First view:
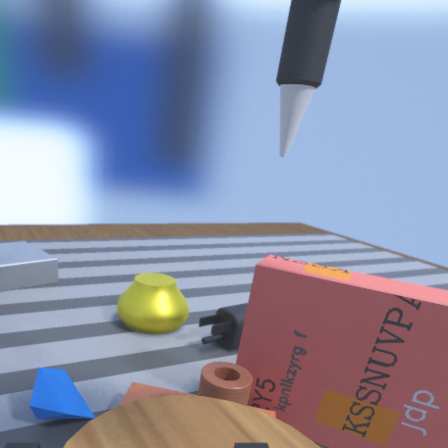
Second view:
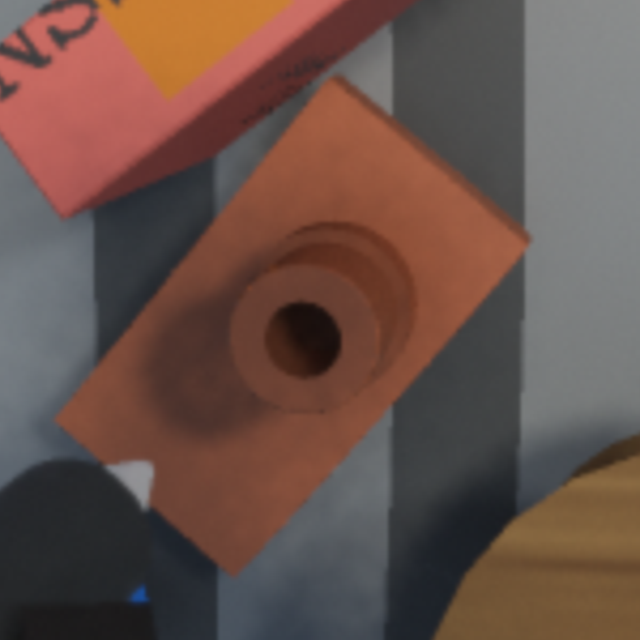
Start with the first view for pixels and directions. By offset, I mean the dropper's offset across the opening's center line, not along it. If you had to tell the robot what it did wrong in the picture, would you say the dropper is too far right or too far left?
I'd say it's too far right.
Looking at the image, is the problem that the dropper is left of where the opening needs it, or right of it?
It's right of it.
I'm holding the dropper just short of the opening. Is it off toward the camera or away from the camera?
It's off away from the camera.
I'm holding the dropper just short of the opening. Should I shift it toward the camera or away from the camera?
I should shift it toward the camera.
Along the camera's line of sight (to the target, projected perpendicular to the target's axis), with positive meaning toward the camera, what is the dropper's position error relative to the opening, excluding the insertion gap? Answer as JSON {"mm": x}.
{"mm": -3.0}
